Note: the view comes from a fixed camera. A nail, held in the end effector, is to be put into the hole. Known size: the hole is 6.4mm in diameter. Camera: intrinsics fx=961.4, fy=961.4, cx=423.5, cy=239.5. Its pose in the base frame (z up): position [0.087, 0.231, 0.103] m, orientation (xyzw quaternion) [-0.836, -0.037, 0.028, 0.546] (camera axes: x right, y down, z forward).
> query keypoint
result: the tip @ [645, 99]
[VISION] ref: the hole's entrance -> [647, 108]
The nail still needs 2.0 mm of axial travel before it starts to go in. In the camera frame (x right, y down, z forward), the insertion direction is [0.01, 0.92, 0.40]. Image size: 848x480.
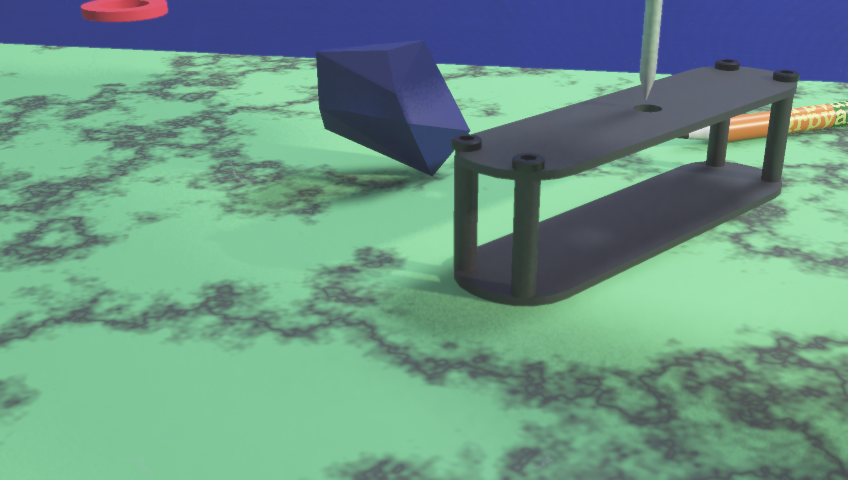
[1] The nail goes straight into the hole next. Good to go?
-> Yes. It's lined up and straight, so slide it straight in.
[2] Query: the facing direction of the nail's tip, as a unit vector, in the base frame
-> [0.00, 0.01, -1.00]
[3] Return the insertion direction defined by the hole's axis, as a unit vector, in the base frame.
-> [0.00, 0.00, -1.00]
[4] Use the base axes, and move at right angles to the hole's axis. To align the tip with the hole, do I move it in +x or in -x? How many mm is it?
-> 0.7 mm +x
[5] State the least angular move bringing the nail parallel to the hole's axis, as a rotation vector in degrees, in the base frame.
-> [-1, 0, 0]
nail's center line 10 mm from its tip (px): [649, 55]
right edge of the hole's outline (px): [662, 109]
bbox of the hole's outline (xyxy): [633, 104, 662, 112]
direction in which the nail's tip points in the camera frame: [0.01, 0.91, 0.41]
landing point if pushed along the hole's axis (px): [644, 108]
